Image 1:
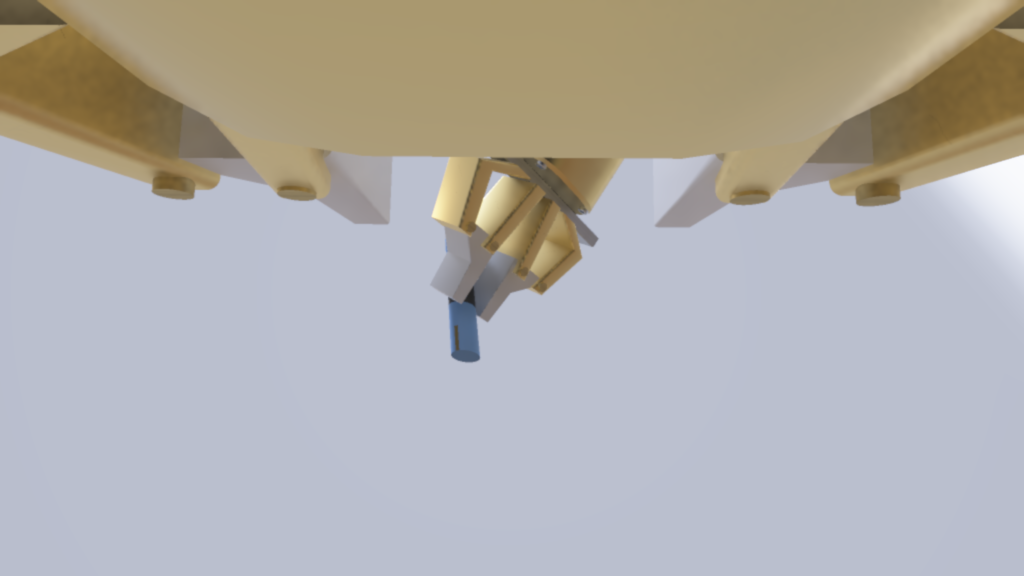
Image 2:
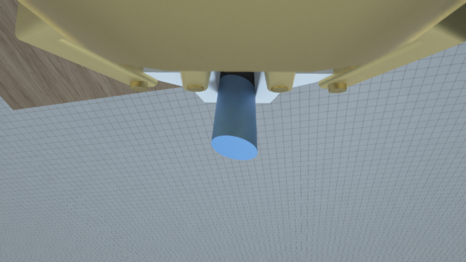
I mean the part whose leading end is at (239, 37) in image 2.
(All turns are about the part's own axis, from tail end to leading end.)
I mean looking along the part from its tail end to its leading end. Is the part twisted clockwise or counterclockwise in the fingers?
clockwise
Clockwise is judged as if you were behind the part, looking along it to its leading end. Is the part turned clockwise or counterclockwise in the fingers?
clockwise
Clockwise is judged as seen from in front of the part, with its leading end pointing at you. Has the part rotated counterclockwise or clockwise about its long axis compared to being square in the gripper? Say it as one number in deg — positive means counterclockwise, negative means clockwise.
24
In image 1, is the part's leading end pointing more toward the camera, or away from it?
toward
